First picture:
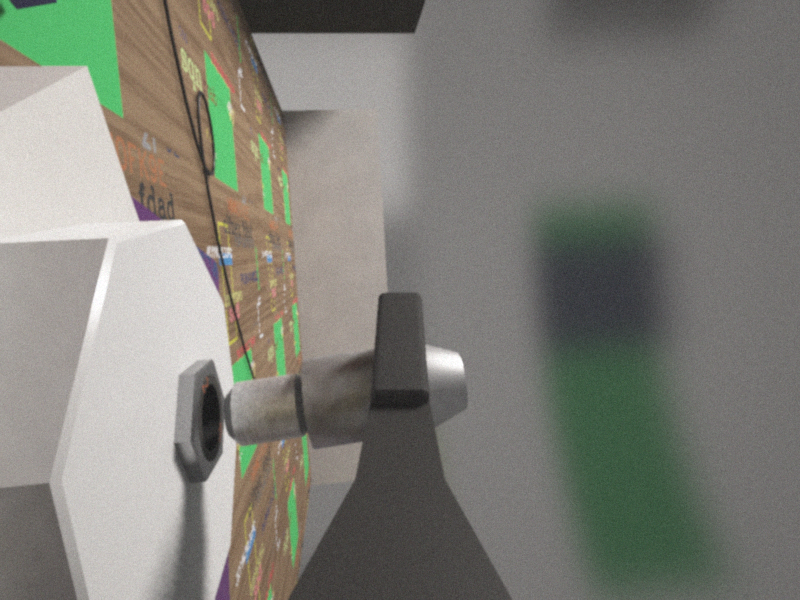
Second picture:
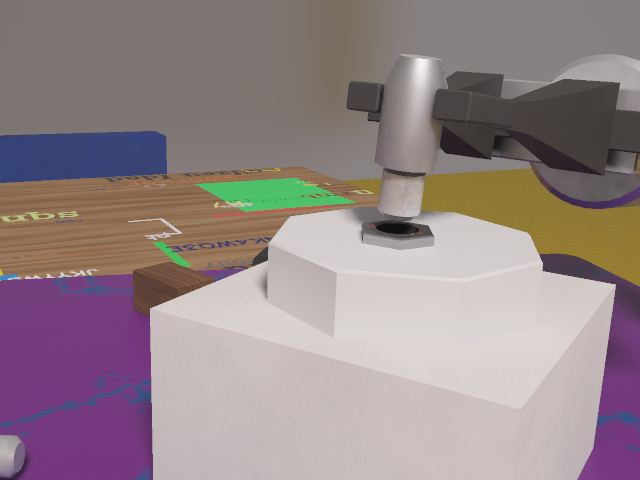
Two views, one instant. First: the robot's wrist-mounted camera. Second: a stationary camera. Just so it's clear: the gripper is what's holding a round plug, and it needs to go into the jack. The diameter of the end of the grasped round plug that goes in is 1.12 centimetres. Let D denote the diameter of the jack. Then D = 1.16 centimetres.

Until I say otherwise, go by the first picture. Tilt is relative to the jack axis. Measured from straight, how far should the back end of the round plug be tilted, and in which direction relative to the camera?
3.3°, away from the camera
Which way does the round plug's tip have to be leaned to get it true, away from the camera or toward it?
Toward
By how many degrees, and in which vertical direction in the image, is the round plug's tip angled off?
3.5° down
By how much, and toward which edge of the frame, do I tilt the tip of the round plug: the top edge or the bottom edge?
3.5° toward the top edge
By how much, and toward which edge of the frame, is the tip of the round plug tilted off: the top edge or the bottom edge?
3.5° toward the bottom edge
